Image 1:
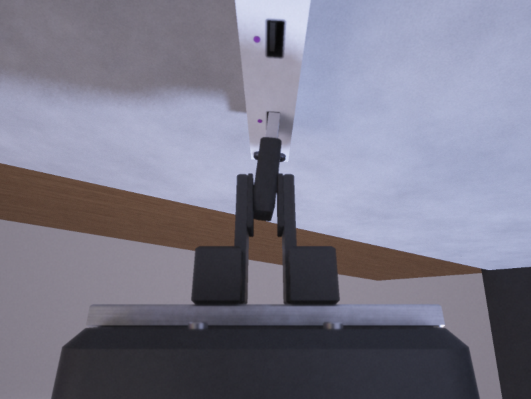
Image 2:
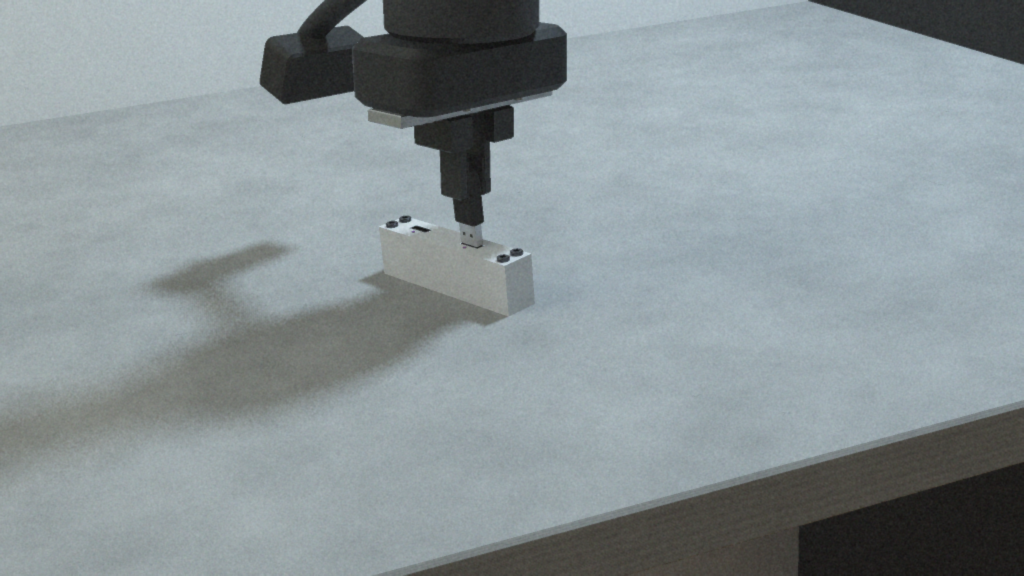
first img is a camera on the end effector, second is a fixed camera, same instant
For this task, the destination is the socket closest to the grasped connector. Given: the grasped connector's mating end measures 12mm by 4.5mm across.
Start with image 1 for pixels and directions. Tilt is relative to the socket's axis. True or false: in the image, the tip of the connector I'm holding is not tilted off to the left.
True
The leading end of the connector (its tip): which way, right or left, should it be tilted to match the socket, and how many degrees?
Left, 2°
